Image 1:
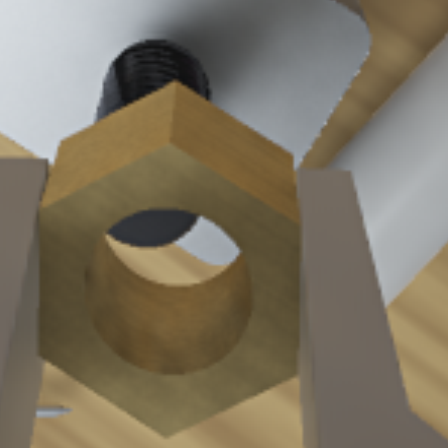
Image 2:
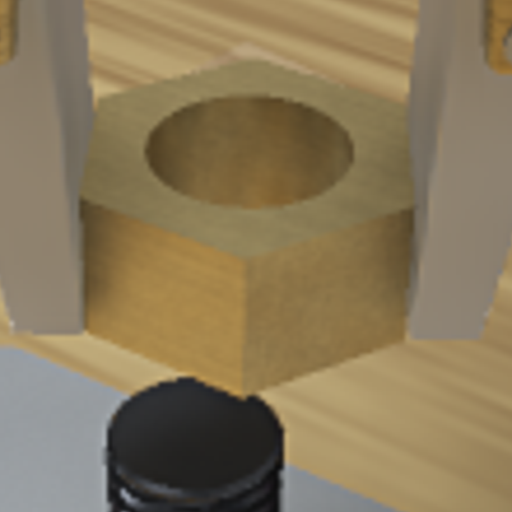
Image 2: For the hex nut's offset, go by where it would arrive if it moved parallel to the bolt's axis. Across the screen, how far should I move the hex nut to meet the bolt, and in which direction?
4.5 mm to the left
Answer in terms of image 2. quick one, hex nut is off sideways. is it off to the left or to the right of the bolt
to the right
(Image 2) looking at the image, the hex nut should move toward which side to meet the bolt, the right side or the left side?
the left side
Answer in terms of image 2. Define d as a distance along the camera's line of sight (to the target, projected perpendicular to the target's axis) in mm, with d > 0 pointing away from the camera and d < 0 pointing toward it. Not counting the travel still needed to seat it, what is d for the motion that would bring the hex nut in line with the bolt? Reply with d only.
-4.6
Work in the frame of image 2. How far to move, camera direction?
4.6 mm toward the camera.
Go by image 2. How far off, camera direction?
4.6 mm too far from the camera.
